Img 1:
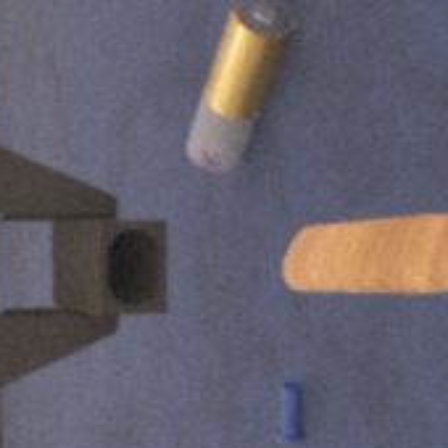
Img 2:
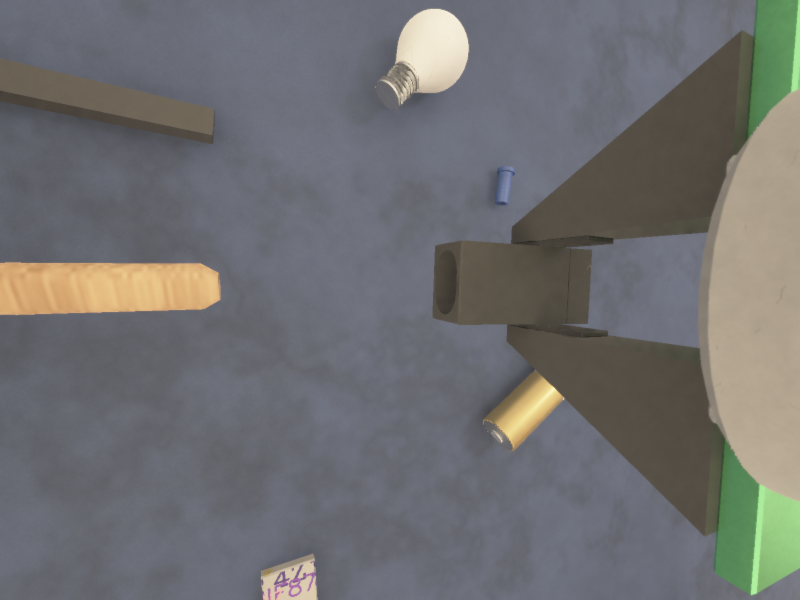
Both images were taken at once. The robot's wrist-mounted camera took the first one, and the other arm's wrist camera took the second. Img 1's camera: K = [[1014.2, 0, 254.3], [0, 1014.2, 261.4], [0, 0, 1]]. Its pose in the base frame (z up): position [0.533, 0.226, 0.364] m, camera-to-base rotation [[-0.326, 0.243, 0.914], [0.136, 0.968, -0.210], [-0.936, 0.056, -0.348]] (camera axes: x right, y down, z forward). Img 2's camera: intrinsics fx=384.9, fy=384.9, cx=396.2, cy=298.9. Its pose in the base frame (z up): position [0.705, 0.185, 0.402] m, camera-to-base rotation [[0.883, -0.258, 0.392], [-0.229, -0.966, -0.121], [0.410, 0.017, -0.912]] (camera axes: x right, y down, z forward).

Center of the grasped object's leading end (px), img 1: [296, 258]
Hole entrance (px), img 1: [133, 267]
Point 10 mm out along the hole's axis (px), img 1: [147, 268]
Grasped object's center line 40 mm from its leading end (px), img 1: [417, 254]
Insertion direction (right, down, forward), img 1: [-0.43, -0.02, 0.90]
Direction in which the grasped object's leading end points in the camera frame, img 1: [-0.43, 0.02, 0.90]
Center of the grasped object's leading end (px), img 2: [219, 286]
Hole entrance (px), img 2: [445, 282]
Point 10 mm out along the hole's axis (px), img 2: [413, 281]
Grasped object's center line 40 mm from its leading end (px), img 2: [28, 288]
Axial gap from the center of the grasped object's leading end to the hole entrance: 60.1 mm
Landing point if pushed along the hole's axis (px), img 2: [428, 291]
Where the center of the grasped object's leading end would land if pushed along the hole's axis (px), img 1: [180, 253]
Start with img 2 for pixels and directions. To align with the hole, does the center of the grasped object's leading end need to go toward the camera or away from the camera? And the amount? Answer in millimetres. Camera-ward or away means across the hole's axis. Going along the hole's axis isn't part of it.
Toward, 11.9 mm
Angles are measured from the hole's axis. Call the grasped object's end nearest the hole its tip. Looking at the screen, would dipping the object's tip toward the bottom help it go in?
Yes
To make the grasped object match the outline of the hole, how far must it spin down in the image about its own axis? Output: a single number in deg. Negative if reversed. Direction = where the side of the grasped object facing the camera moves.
-27
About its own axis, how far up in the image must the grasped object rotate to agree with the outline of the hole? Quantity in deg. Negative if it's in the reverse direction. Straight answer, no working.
27
